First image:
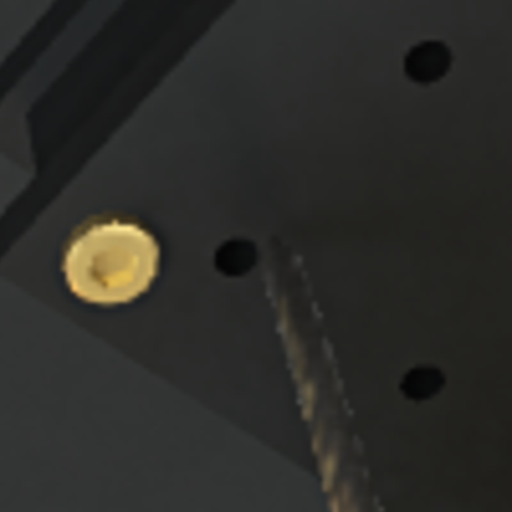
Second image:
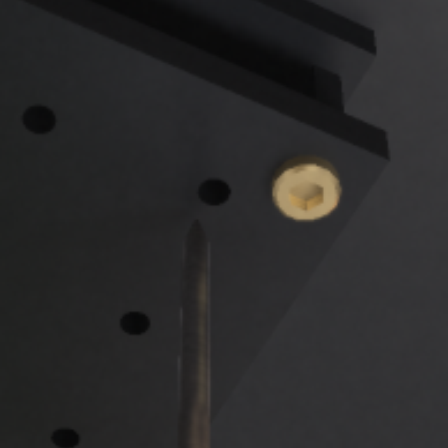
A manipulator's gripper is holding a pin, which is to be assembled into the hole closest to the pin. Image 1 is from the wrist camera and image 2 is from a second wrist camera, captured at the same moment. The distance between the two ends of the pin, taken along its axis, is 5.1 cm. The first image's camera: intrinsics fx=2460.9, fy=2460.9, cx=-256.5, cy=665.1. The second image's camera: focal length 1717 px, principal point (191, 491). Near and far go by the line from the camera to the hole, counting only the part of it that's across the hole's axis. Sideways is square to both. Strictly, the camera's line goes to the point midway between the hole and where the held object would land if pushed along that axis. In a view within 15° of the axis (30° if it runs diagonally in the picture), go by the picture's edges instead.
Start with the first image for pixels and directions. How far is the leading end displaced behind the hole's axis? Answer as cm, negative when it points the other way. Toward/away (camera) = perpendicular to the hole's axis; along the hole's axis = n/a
-0.1
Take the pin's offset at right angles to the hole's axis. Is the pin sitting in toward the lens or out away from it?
in
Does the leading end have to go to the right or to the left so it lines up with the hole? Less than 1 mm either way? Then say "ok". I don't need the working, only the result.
Left
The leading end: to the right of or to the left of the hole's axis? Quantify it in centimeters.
0.3 cm right
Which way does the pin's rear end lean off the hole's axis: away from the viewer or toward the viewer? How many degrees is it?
0 degrees
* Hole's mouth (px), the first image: (236, 257)
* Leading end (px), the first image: (273, 237)
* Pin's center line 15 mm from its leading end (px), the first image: (313, 370)
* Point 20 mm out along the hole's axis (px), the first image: (287, 439)
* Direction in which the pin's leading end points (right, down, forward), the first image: [0.00, -0.66, 0.75]
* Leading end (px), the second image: (196, 220)
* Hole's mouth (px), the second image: (214, 192)
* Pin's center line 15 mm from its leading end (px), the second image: (195, 326)
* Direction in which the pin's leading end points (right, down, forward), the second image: [0.01, -0.71, 0.71]
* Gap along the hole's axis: 0.1 cm
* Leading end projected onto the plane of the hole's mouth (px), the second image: (196, 213)
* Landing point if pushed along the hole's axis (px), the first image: (270, 229)
